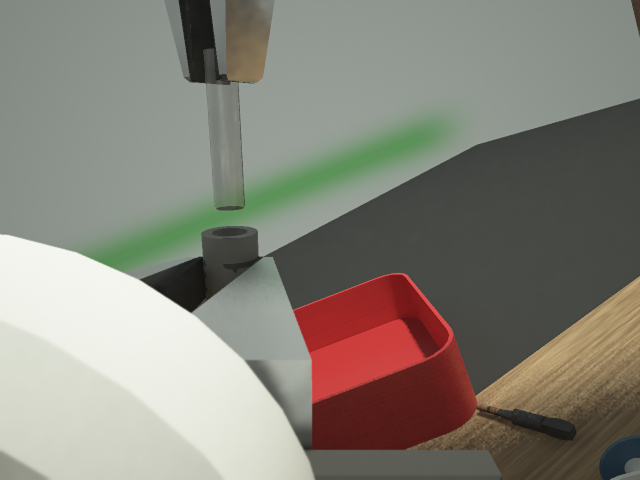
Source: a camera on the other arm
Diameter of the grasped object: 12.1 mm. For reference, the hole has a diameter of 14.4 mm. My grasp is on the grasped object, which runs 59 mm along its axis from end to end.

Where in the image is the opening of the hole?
x=229, y=232
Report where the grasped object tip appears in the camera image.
x=229, y=208
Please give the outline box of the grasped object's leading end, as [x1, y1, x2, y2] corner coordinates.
[216, 206, 243, 210]
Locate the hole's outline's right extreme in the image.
x=247, y=231
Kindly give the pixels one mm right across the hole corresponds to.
2.5
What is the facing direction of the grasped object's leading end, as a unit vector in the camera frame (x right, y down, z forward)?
[0.01, 0.97, 0.23]
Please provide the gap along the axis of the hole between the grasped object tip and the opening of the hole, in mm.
9.3
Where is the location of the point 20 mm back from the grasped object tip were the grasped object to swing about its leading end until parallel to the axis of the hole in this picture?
x=227, y=158
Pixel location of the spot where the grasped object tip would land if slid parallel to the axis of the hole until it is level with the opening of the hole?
x=231, y=230
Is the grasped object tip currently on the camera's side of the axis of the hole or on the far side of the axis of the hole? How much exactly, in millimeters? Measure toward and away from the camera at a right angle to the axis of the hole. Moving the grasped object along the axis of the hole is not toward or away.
2.1 mm to the far side
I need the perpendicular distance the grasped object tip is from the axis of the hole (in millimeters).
2.2
